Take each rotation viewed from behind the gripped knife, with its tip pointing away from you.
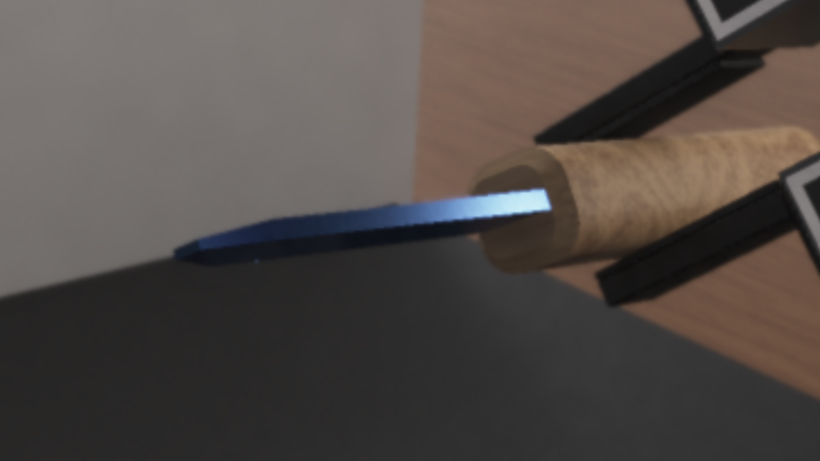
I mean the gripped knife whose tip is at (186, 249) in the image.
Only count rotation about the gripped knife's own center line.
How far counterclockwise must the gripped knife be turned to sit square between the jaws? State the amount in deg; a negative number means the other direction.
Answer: -7.6
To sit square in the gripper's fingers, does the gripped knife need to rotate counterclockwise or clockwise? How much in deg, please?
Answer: 7.6 degrees clockwise
